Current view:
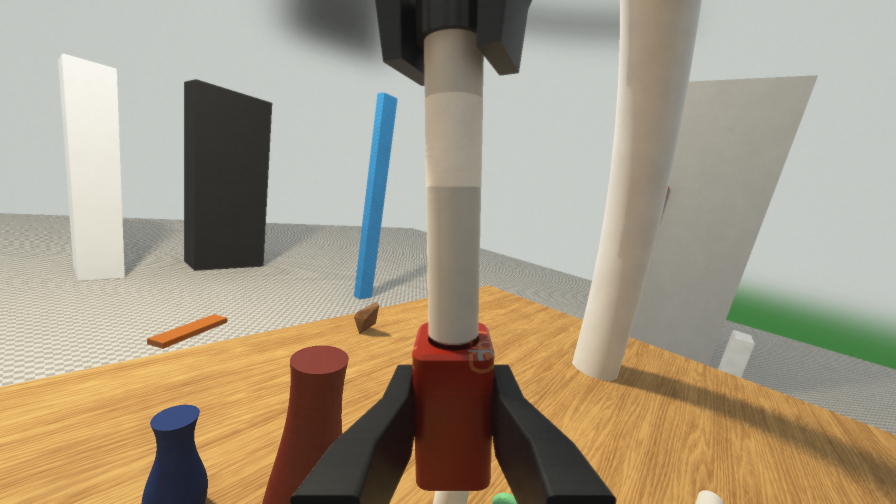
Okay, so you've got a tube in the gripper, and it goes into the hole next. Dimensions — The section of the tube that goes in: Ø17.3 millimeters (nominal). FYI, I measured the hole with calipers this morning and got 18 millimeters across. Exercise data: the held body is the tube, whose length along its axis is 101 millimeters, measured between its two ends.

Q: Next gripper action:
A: It's lined up and straight, so slide it straight in.

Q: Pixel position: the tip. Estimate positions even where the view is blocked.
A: x=453, y=334

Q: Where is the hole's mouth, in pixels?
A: x=453, y=338

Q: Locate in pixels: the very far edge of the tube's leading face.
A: x=453, y=325

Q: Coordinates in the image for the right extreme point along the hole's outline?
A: x=479, y=338

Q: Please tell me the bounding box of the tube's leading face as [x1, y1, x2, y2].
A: [431, 325, 475, 345]

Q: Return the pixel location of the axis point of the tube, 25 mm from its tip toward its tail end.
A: x=453, y=264

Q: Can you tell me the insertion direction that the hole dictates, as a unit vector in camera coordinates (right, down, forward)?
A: [0.00, 0.98, 0.21]

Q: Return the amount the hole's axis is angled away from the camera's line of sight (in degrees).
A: 65

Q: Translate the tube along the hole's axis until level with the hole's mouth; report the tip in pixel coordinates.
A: x=453, y=338

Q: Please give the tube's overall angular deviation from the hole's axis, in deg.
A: 0
